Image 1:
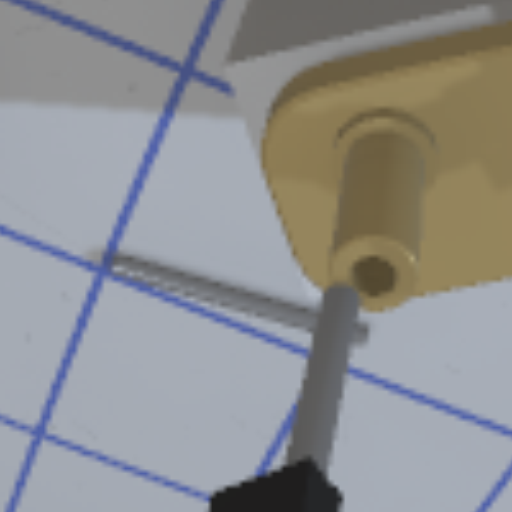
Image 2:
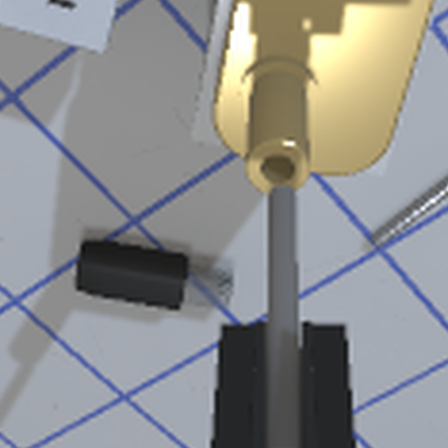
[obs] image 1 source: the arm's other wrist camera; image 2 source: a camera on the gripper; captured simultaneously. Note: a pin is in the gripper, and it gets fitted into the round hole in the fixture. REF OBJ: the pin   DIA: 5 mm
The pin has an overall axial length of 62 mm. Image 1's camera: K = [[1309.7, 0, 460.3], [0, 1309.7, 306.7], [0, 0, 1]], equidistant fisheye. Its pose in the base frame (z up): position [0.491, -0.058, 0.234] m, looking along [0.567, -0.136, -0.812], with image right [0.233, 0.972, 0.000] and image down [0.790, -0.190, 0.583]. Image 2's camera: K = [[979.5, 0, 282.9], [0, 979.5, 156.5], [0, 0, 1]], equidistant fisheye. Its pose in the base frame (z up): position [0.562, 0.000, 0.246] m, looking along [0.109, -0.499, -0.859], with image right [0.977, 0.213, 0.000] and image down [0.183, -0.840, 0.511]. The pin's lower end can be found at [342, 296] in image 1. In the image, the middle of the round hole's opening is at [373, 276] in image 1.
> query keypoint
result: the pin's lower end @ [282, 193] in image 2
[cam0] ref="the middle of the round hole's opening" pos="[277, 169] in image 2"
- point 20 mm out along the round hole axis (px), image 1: [364, 373]
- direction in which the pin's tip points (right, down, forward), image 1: [0.06, -0.61, 0.79]
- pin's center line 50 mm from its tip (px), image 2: [283, 399]
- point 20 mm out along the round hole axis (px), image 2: [277, 232]
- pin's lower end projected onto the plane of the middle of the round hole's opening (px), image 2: [282, 192]
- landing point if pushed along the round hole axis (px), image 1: [342, 295]

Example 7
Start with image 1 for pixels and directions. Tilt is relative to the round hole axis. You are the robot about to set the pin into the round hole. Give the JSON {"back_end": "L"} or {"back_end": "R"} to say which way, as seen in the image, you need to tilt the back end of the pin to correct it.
{"back_end": "R"}

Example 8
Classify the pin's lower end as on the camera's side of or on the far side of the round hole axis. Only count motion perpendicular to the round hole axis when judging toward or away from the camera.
far side

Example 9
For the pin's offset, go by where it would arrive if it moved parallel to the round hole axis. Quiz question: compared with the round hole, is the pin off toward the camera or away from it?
Away from it

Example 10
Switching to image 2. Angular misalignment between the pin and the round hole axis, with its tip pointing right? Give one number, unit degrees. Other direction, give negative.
0
